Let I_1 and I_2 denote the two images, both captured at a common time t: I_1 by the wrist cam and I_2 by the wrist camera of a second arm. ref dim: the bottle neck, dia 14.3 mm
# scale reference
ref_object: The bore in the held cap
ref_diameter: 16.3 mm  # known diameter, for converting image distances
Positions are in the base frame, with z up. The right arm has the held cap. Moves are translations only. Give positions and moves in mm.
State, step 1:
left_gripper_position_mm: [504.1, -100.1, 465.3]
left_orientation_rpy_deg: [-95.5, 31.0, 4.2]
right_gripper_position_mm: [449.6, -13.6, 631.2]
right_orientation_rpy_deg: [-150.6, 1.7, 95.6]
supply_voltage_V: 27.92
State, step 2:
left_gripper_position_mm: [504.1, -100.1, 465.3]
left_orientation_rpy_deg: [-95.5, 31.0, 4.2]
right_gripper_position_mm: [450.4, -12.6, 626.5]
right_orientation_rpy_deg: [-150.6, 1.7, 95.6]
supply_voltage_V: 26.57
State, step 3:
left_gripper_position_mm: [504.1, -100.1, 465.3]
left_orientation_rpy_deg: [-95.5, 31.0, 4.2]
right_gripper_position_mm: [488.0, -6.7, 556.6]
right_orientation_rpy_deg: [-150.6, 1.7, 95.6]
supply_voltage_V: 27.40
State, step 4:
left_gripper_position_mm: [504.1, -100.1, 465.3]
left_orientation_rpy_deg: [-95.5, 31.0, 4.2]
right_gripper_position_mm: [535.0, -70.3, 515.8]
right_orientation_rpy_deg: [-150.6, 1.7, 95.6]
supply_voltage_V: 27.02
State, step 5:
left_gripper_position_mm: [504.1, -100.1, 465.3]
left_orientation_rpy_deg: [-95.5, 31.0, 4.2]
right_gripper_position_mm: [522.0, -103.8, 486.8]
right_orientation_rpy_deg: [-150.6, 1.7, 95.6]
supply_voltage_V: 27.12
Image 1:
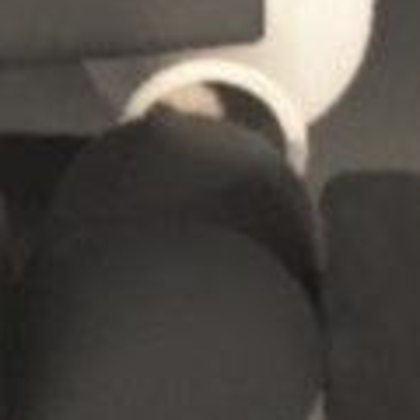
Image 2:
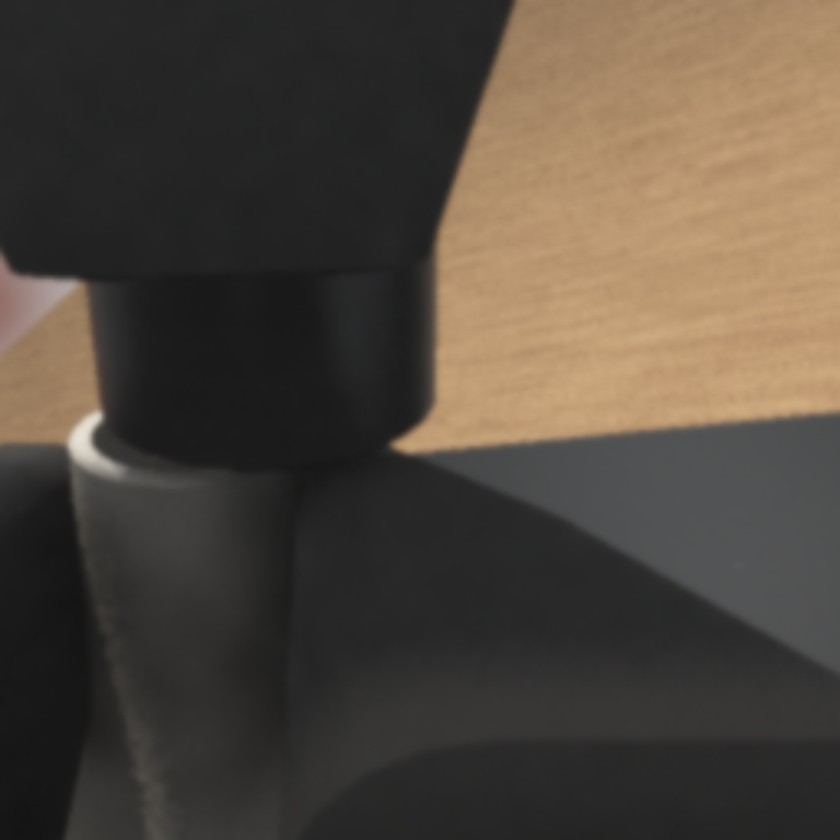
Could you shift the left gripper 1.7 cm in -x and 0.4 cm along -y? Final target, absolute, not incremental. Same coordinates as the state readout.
[487.1, -104.1, 465.3]
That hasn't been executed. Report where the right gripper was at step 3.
[488.0, -6.7, 556.6]
